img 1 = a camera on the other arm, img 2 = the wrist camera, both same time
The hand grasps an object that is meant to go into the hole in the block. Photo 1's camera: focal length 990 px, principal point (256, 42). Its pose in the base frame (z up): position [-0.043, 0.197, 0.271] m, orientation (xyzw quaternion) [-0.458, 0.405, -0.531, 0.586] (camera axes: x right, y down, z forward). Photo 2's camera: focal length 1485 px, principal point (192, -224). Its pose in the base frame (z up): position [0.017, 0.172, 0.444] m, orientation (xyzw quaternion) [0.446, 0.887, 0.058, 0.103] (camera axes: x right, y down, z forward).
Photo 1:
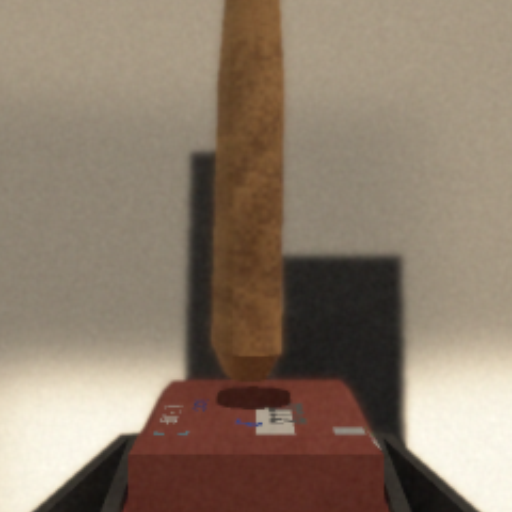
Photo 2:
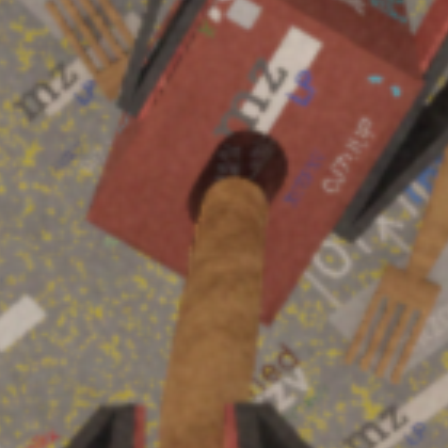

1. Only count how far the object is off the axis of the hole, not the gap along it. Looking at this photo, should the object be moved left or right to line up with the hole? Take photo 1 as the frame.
It should be moved right.
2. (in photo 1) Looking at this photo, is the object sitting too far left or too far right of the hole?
It's sitting too far left.
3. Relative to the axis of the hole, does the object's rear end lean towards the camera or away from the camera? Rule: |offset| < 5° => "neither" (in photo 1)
neither
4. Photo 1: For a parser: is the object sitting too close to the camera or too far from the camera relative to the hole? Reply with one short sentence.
It is too far from the camera.
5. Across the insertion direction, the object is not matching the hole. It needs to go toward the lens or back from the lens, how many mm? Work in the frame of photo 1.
Toward the lens, 4 mm.
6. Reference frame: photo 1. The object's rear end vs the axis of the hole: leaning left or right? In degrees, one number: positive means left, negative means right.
-1
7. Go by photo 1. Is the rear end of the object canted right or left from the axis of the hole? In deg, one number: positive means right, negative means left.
1
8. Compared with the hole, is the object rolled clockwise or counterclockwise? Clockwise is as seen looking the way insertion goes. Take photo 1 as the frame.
counterclockwise
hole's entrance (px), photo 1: (253, 397)
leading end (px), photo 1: (245, 375)
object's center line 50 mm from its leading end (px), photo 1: (250, 36)
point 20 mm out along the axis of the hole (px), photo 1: (253, 253)
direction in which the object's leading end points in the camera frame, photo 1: [-0.02, 0.99, -0.14]
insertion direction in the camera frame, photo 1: [0.00, 0.99, -0.16]
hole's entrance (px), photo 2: (237, 185)
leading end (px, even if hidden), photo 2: (230, 220)
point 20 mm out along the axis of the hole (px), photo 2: (229, 250)
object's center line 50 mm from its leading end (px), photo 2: (203, 414)
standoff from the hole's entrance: 2 mm
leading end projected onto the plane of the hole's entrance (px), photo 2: (231, 213)
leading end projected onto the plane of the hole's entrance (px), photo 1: (245, 392)
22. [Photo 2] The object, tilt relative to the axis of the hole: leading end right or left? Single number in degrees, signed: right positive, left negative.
0
